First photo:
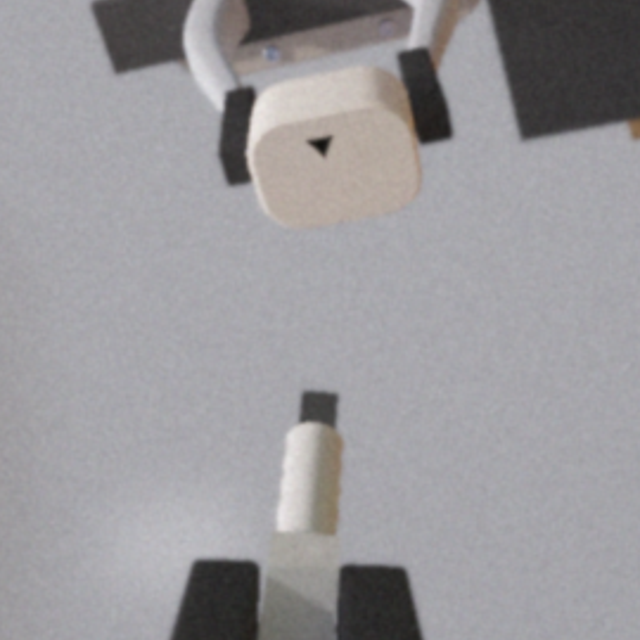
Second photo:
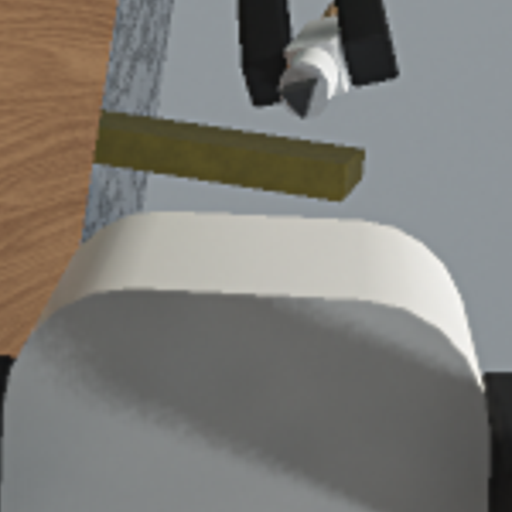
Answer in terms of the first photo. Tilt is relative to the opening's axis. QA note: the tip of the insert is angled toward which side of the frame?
Right

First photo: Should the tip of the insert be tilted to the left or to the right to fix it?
The tip should be tilted to the left.

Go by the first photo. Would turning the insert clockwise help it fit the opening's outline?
No.

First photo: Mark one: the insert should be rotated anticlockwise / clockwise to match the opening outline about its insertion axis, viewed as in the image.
anticlockwise

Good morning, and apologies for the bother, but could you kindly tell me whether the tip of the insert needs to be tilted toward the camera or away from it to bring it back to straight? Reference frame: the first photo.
Away
